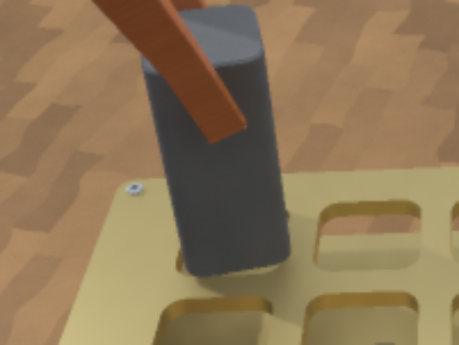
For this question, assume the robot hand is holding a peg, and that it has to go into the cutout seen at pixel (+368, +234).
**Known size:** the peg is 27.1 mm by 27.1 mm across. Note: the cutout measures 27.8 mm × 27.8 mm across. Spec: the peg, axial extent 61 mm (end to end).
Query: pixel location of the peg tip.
(235, 239)
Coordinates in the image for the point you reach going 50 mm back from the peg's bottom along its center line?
(207, 77)
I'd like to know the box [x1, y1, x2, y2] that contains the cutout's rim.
[310, 199, 422, 272]
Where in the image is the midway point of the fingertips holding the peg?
(221, 92)
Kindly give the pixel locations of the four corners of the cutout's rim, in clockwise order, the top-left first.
(320, 203), (422, 199), (420, 268), (310, 272)
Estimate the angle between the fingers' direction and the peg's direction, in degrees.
19°
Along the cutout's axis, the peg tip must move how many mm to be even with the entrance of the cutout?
2 mm
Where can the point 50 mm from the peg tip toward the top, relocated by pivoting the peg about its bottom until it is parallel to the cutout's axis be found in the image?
(199, 78)
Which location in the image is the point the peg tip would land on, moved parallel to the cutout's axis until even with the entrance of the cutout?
(237, 244)
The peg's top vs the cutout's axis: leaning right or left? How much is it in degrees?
Right, 2°
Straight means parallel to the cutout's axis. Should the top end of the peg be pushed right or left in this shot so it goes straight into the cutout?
Left.
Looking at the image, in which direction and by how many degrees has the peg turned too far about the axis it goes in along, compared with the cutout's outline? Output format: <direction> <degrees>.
counterclockwise 14
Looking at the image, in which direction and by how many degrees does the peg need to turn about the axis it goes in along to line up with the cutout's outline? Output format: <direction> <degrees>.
clockwise 14
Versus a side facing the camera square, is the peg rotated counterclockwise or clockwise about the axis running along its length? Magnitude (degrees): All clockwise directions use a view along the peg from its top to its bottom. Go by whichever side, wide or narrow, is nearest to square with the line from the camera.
Clockwise, 1°
